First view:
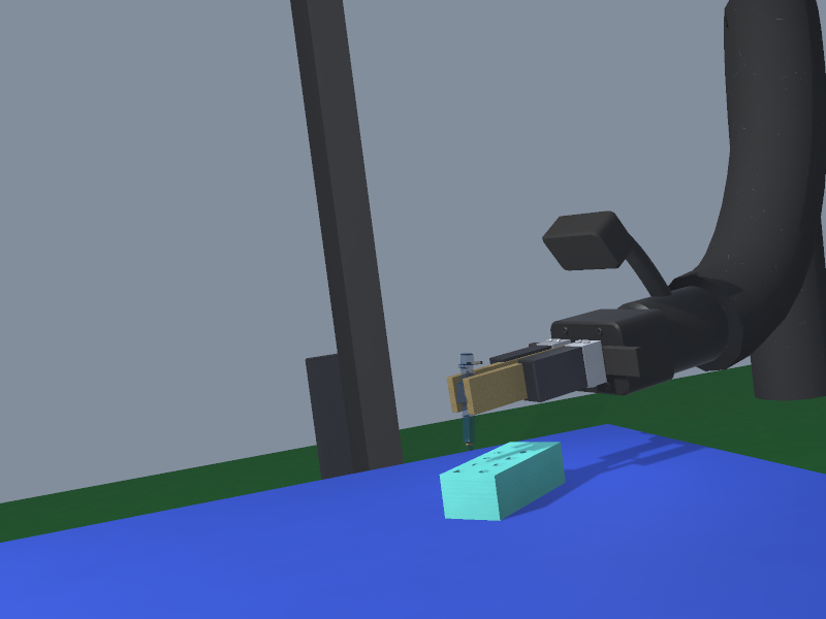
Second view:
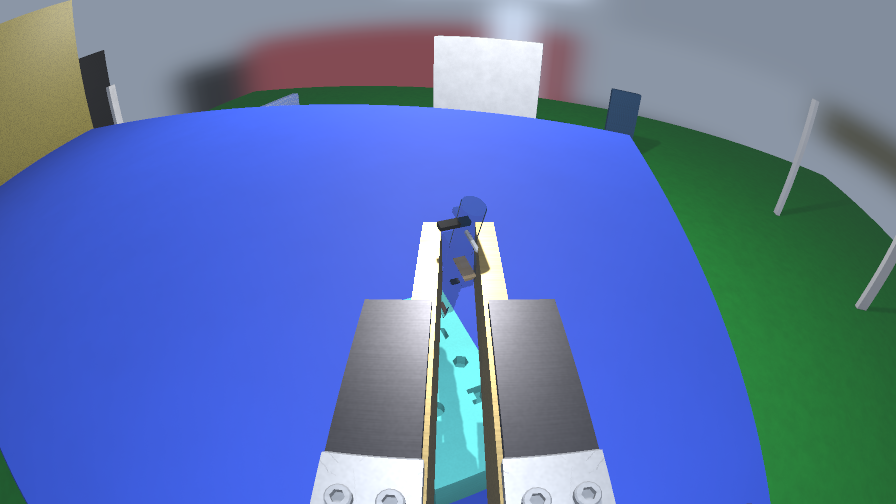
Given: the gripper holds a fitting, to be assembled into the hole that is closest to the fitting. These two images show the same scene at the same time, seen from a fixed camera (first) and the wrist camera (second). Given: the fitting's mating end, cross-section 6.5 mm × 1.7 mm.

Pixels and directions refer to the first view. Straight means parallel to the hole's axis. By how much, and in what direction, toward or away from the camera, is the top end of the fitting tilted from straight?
15° away from the camera
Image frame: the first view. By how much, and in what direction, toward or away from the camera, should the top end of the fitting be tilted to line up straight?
15° toward the camera
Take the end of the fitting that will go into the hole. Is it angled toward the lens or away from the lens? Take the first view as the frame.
Toward the lens
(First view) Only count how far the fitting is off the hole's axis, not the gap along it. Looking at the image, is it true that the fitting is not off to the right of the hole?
Yes
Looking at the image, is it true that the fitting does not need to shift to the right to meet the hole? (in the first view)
No
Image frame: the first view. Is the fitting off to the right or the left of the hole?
It's off to the left.
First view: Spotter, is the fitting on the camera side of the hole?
Yes
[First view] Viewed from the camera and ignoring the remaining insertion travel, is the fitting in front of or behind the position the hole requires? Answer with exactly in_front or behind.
in_front
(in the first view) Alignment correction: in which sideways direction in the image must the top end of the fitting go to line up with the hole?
Left
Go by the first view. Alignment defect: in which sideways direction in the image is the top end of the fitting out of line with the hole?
Right
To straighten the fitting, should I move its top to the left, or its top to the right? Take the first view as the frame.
Top to the left
